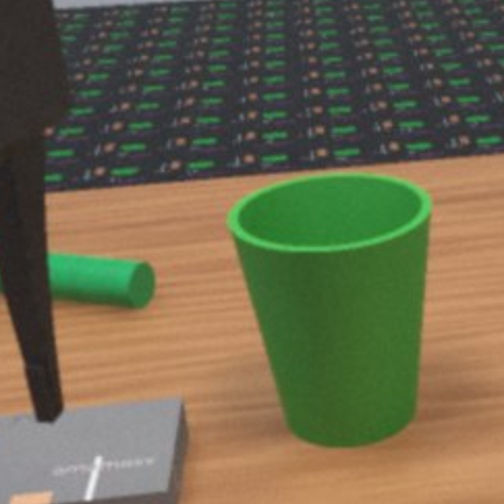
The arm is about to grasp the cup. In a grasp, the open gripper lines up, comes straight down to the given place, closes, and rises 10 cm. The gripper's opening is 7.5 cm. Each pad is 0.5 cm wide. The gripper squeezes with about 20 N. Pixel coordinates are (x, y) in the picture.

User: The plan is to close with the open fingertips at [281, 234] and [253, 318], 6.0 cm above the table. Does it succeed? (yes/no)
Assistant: no
